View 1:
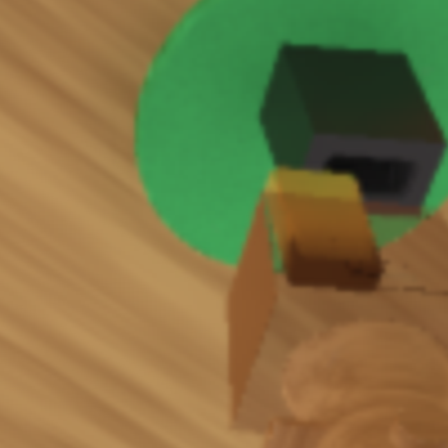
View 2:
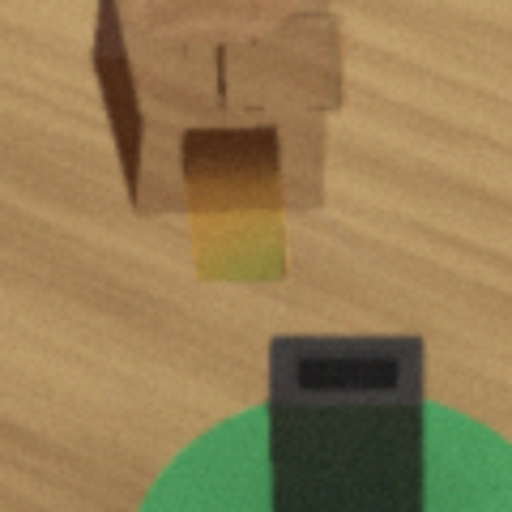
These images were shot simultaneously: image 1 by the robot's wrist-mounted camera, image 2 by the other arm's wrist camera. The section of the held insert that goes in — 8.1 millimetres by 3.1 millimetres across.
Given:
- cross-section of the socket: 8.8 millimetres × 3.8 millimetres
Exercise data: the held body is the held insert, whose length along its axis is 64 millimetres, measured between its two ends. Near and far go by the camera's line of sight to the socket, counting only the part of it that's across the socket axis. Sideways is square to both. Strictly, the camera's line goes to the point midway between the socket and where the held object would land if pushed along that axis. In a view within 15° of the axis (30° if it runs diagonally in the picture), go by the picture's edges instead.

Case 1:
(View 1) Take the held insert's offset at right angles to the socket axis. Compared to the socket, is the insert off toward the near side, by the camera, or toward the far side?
Toward the near side, 8.0 mm.
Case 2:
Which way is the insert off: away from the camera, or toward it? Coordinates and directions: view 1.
toward
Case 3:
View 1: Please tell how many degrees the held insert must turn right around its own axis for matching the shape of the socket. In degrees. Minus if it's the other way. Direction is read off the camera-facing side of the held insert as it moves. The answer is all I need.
0
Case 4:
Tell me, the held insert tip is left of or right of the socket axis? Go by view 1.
left
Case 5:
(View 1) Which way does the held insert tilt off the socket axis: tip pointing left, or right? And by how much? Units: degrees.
1° right
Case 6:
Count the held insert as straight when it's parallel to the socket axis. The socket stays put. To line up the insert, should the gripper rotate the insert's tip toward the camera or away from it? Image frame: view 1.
Rotate the tip 3° toward the camera.
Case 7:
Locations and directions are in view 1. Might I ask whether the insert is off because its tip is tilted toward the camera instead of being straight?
No
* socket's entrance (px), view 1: [367, 177]
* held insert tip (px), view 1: [308, 185]
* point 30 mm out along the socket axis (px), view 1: [442, 365]
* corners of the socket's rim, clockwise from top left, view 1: [330, 157], [416, 163], [403, 196], [318, 190]
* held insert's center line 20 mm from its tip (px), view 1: [345, 308]
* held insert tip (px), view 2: [242, 269]
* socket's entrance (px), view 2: [346, 370]
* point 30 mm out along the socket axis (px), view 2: [341, 113]
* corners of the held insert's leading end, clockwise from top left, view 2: [199, 259], [287, 257], [286, 280], [197, 282]
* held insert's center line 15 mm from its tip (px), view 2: [228, 138]
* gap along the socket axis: 0.0086 m
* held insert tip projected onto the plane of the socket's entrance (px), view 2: [246, 339]
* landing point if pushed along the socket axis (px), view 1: [291, 136]
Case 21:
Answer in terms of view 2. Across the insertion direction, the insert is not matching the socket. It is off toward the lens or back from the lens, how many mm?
Back from the lens, 4.1 mm.
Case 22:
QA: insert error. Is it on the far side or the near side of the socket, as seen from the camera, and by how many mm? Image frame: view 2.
Far side, 4.1 mm
